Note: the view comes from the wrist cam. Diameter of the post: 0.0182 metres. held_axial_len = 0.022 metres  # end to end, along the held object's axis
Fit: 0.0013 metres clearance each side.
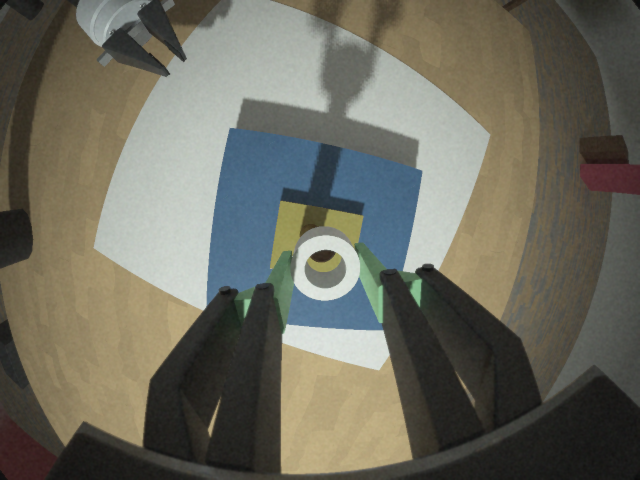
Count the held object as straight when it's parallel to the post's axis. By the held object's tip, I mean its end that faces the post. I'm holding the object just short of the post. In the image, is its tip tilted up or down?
Up
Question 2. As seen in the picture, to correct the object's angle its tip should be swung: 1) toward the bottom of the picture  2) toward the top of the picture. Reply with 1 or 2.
1
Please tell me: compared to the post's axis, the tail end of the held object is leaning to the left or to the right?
left
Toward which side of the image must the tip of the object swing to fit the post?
Left
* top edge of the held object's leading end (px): (324, 226)
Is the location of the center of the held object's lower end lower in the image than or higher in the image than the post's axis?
lower
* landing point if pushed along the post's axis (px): (322, 254)
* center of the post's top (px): (322, 248)
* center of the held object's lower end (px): (323, 255)
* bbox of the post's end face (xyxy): [309, 235, 335, 261]
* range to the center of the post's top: 14.5 cm
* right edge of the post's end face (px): (335, 247)
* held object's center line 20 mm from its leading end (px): (325, 268)
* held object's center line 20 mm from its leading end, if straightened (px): (331, 264)
